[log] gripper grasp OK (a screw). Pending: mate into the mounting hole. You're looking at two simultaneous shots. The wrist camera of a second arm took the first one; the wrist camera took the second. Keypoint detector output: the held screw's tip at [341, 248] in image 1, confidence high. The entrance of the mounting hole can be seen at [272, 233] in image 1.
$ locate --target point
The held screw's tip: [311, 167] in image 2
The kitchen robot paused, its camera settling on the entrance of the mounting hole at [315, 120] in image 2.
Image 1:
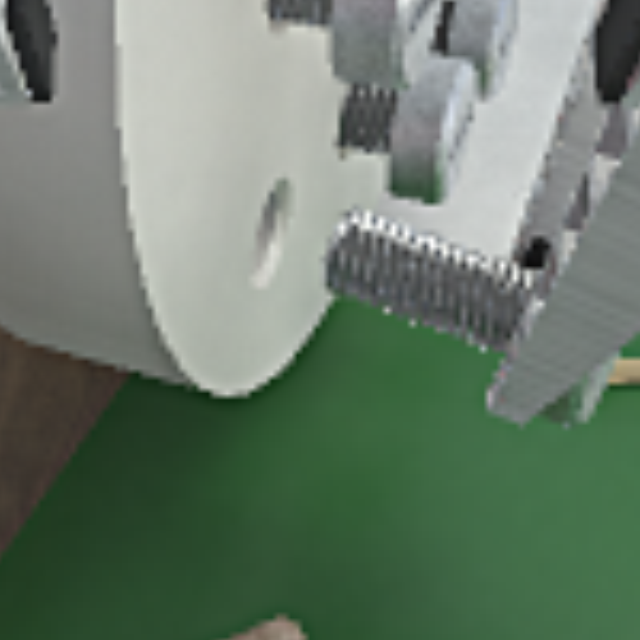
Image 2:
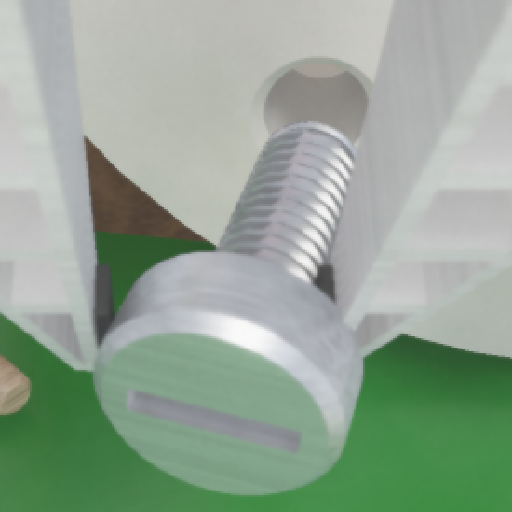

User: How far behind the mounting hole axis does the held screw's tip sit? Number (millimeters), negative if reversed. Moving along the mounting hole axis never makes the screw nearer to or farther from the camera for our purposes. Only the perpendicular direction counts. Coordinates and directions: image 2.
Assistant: -0.2
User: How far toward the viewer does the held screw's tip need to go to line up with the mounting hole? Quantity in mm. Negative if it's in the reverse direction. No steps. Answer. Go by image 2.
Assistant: -0.2
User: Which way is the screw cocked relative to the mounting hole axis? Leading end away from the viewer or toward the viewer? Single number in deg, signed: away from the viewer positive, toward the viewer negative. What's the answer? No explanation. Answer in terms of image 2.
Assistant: 0
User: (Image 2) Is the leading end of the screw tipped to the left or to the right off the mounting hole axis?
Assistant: right
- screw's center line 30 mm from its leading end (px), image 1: [497, 305]
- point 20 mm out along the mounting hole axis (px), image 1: [379, 258]
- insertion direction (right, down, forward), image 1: [-0.94, -0.22, 0.26]
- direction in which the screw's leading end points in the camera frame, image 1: [-0.87, -0.31, 0.39]
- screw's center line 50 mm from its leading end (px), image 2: [213, 416]
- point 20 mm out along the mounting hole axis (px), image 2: [308, 197]
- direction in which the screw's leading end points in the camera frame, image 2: [0.32, -0.75, 0.58]
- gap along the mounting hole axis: 12.9 mm
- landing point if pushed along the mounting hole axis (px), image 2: [315, 119]
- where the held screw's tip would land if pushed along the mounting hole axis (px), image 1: [272, 232]
